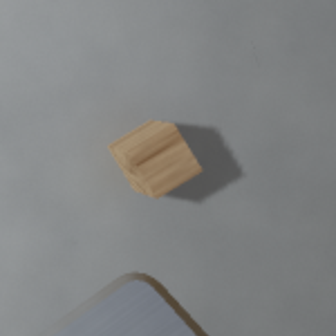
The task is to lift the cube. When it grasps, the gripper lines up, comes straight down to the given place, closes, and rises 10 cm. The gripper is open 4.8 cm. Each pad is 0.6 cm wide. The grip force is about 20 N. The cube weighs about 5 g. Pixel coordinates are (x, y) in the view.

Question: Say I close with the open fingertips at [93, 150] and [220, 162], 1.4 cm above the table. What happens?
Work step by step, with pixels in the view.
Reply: Way in: clear.
The fingers overlap it by 0.6 cm from their tips.
Width at the pads: 2.7 cm
Once gripped, the pads press on it about 10° from head-on.
Weight: about 5 g
Center of mass: [153, 158], 0.1 cm horizontally from the middle of where it's gripped
The pads can hold that.
Answer: It's held firmly, and lifts cleanly.
